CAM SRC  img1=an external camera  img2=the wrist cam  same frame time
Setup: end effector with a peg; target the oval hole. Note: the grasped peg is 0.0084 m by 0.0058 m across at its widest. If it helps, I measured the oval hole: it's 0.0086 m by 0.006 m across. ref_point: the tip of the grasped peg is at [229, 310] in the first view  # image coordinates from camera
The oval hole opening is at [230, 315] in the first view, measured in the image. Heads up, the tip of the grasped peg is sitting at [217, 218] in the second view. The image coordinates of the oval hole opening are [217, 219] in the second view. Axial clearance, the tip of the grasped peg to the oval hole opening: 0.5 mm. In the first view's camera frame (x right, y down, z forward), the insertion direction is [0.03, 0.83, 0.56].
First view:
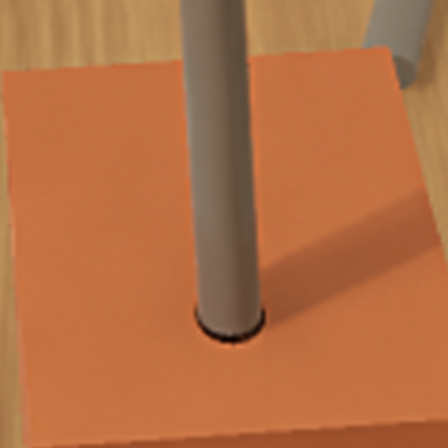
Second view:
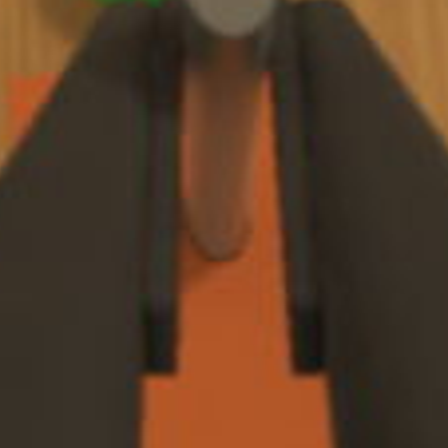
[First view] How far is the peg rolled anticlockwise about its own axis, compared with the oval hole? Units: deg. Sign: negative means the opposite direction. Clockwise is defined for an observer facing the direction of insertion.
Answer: 0

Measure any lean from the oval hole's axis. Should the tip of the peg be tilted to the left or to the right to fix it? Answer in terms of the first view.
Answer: The tip should be tilted to the left.

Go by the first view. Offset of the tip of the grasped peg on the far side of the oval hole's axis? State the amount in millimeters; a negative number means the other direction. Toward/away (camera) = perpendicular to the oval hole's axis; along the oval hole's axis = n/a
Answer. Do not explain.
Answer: 0.0

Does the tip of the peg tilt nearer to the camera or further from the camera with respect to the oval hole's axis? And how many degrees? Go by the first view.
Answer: 5° nearer

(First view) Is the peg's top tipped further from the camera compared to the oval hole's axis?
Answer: Yes

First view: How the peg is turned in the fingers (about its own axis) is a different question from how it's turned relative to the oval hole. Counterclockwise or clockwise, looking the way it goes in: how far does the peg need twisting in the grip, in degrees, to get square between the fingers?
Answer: clockwise, 5 degrees

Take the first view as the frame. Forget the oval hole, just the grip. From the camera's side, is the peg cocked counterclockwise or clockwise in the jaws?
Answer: counterclockwise

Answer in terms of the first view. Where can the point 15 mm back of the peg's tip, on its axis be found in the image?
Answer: [221, 167]

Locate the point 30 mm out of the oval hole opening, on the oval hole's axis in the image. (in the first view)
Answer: [225, 34]

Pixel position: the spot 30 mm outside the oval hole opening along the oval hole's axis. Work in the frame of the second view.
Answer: [207, 124]

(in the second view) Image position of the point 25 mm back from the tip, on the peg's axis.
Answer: [220, 162]

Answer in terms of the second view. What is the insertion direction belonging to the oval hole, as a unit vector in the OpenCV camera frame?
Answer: [0.11, 0.49, 0.87]

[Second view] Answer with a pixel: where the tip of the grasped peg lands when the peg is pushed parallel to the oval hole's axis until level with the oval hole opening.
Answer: [217, 219]

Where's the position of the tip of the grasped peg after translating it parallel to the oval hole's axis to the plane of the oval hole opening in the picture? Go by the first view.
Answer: [229, 315]
